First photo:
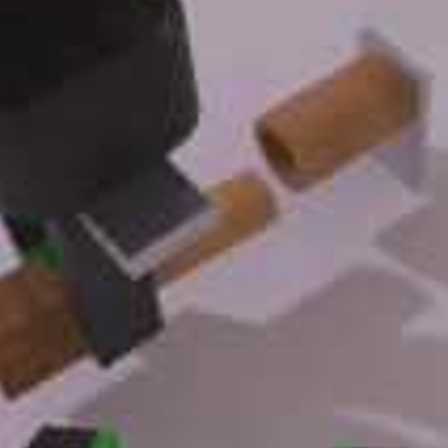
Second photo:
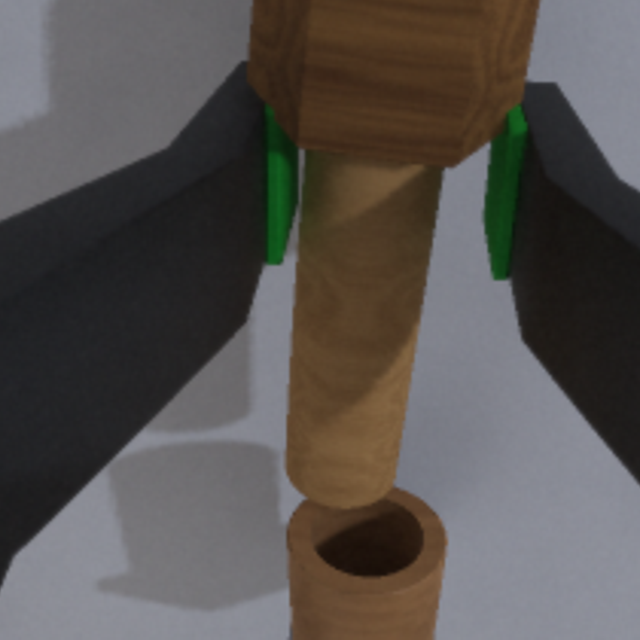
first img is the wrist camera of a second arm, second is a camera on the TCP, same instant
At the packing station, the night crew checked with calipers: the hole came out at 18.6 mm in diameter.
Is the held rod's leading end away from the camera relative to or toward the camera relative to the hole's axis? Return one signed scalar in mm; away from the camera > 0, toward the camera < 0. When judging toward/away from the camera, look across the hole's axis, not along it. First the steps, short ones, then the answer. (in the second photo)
The second photo: leading end at (340, 467), hole at (367, 535)
The first photo: leading end at (261, 195), hole at (279, 155)
Let g be the gap along the axis, d the offset away from the second photo's camera, and s the offset to the right in the second photo
s ≈ -4.7 mm
In the second photo it looks 11.2 mm out along the axis: 0.63 g + 0.78 d + 0.02 s = 11.2
In the first photo it looks 10.5 mm out along the axis: 0.93 g + 0.29 d + 0.21 s = 10.5
Solving: g = 10.5 mm, d = 6.0 mm
So: 6.0
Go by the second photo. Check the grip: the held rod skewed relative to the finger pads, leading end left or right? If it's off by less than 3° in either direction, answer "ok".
left
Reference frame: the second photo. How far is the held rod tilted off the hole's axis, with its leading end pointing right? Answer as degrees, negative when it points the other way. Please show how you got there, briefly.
Leading end at (340, 467)
50 mm back along its center line: (368, 216)
If it were straight, that would be at (351, 210)
The difference has a component of 17.2 px right
At about 7.52 px/mm, that's 17.2 / 7.52 = 2.3 mm
Its back end leans asin(2.3 / 50) = 3° that way, so its leading end points left
So: -3
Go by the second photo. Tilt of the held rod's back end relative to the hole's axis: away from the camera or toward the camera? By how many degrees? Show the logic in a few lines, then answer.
Leading end at (340, 467)
50 mm back along its center line: (368, 216)
If it were straight, that would be at (351, 210)
The difference has a component of 4.4 px toward the camera
At about 3.61 px/mm, that's 4.4 / 3.61 = 1.2 mm
Its back end leans asin(1.2 / 50) = 1° that way, so its leading end points away from the camera
So: toward, 1°
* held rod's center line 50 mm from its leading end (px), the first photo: (114, 277)
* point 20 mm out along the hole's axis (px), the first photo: (223, 189)
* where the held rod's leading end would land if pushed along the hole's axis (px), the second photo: (339, 507)
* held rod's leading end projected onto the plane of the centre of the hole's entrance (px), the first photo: (290, 177)
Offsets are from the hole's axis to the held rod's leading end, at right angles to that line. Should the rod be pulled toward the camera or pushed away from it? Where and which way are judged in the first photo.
pulled
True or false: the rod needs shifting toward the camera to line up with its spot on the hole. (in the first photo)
True
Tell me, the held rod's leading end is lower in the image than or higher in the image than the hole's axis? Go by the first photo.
lower
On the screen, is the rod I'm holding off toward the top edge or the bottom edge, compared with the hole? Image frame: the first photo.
bottom
